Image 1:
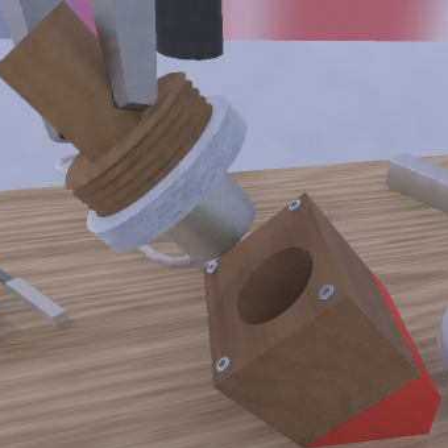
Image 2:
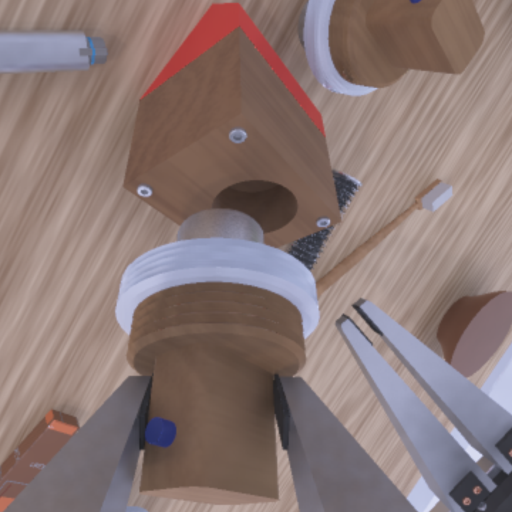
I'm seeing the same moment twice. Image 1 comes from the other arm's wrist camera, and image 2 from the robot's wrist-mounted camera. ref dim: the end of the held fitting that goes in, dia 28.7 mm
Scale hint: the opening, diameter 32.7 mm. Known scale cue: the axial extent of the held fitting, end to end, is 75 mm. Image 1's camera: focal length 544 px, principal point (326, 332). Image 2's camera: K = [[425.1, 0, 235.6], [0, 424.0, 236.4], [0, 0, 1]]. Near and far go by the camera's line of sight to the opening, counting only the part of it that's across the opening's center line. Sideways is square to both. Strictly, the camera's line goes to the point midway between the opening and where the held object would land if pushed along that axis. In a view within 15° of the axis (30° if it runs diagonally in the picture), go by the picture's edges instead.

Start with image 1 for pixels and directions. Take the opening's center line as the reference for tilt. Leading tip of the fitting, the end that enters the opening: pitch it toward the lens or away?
Away
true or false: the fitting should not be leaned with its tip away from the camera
false
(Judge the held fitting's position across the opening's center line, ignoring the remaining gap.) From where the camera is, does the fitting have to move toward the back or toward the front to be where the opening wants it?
front
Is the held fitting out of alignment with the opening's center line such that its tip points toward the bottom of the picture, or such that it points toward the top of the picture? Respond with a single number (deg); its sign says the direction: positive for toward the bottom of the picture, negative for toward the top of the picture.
1
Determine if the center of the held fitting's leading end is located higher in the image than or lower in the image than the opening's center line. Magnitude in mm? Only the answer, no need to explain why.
1.3 mm higher
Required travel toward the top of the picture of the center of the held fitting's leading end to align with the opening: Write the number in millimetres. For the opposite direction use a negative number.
-1.3
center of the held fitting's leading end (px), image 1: (224, 231)
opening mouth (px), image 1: (273, 284)
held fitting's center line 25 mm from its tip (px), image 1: (171, 177)
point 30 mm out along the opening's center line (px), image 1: (213, 226)
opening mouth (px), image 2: (254, 209)
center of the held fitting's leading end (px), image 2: (220, 235)
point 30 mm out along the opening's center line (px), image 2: (257, 278)
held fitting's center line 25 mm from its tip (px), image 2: (218, 300)
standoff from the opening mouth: 19.0 mm
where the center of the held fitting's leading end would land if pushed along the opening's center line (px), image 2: (221, 192)
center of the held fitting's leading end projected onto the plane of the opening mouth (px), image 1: (259, 265)
